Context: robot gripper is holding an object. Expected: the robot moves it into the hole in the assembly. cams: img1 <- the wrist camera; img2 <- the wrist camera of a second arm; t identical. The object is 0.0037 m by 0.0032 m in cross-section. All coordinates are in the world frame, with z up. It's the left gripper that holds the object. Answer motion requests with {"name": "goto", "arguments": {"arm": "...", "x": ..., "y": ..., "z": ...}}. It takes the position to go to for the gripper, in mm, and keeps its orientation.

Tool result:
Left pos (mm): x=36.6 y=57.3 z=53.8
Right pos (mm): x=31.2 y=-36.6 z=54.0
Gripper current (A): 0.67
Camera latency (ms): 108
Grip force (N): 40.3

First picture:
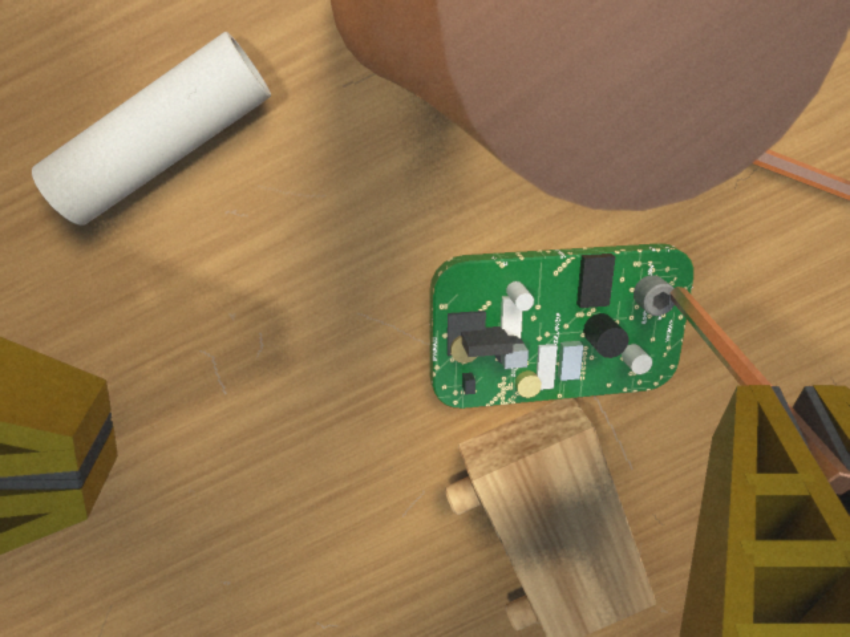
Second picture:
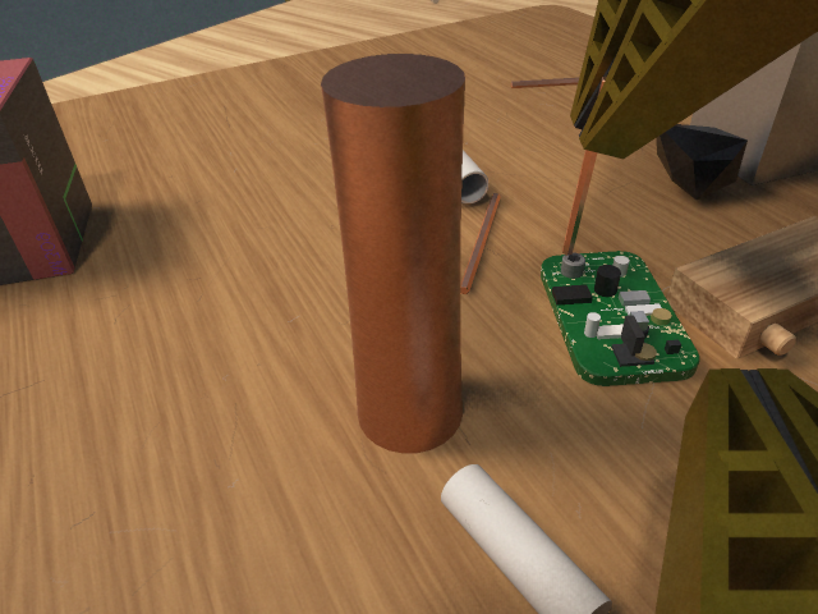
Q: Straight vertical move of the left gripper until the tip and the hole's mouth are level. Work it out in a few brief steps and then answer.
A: Now at x=36.6 y=57.3 z=53.8
Move by x=0.0 y=0.0 z=-0.4
x: 36.6 + 0.0 = 36.6
y: 57.3 + 0.0 = 57.3
z: 53.8 - 0.4 = 53.4
Answer: {"name": "goto", "arguments": {"arm": "left", "x": 36.6, "y": 57.3, "z": 53.4}}
